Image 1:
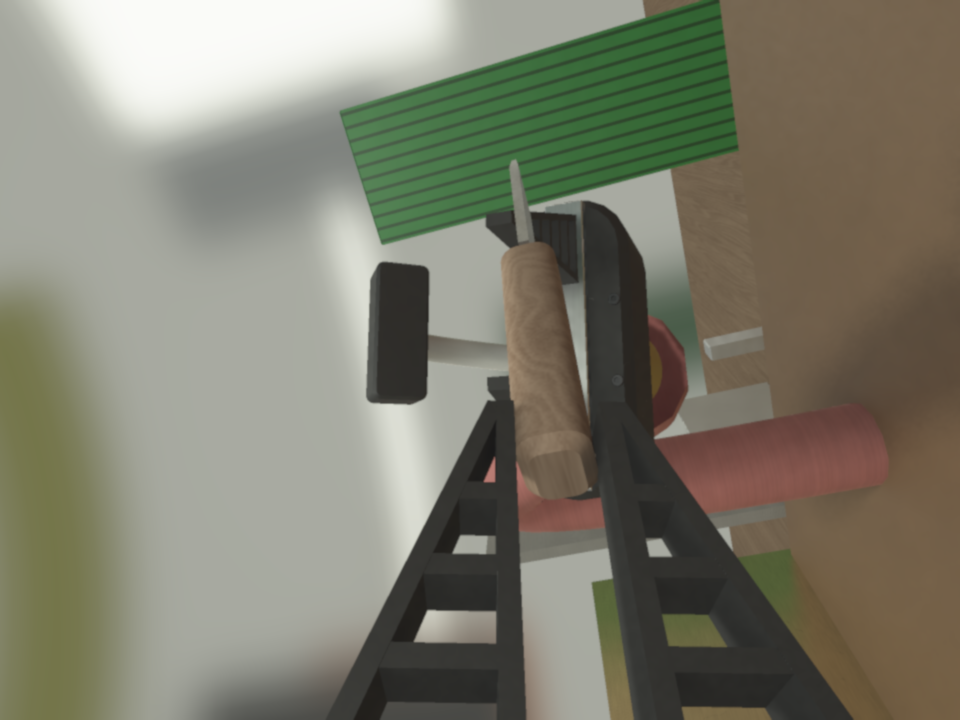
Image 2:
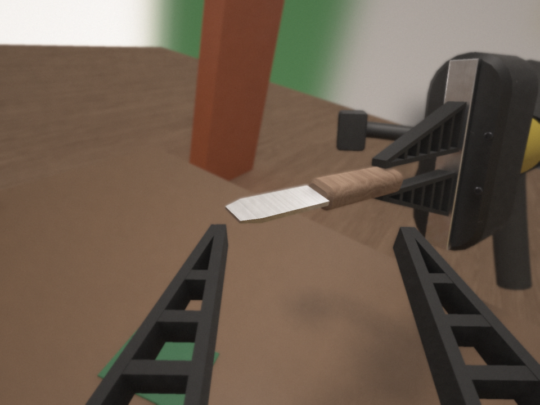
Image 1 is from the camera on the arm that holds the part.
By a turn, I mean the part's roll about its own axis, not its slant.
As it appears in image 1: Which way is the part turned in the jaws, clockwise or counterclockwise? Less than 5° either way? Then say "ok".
counterclockwise
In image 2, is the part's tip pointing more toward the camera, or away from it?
toward
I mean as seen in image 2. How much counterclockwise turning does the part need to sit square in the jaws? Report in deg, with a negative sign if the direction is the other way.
+16
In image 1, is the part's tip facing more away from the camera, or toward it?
away
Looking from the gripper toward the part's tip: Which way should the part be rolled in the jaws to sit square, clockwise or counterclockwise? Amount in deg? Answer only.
clockwise, 16°
